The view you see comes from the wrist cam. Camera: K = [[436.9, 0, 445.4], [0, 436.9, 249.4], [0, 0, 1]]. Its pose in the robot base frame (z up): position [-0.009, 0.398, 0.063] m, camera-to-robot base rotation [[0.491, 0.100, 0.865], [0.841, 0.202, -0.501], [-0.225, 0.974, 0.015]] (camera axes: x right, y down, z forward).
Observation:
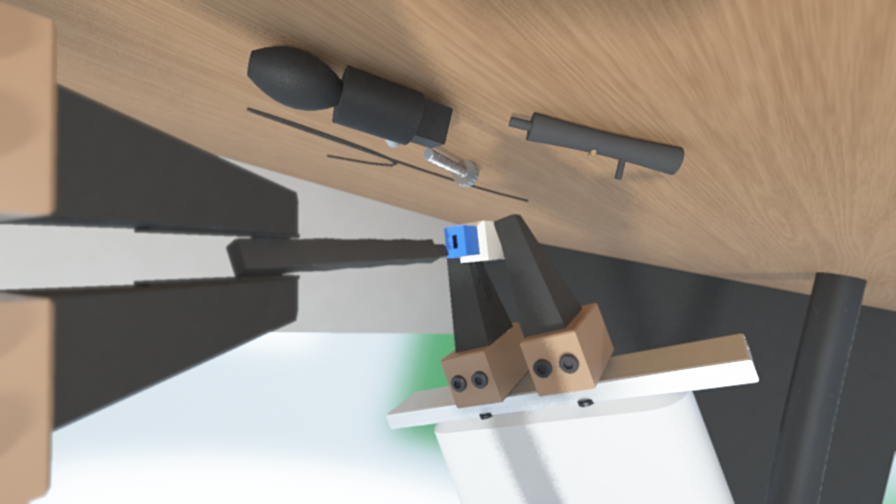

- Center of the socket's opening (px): [455, 241]
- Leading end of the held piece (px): [446, 250]
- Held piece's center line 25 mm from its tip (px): [392, 252]
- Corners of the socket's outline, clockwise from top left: [451, 235], [456, 234], [458, 248], [453, 249]
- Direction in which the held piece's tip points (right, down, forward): [0.51, -0.02, 0.86]
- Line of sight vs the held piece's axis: 31 deg
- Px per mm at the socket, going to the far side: 3.0
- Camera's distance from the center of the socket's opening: 12.7 cm
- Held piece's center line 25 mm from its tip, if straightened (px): [392, 252]
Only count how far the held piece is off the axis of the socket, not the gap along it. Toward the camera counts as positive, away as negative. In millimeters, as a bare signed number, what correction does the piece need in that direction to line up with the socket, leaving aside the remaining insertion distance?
1.4
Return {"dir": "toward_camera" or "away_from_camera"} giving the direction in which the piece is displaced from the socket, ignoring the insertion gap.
{"dir": "away_from_camera"}
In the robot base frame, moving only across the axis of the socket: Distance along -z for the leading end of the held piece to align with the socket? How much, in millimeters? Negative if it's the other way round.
2.8
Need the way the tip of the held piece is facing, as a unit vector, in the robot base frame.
[0.99, 0.00, -0.12]
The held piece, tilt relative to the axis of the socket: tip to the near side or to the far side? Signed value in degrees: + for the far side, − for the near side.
0
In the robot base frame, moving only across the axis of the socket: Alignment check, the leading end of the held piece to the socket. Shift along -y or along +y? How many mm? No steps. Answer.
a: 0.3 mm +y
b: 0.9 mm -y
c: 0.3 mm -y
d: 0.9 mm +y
d
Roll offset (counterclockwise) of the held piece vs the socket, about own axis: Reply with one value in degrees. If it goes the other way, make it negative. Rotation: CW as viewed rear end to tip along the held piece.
20
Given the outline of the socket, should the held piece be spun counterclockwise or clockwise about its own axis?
Clockwise
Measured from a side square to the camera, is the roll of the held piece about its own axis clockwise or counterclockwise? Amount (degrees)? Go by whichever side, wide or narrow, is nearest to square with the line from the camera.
25 deg counterclockwise
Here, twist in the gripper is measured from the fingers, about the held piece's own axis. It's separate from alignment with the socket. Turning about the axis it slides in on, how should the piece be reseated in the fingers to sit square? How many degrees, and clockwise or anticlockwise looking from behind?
26 degrees clockwise
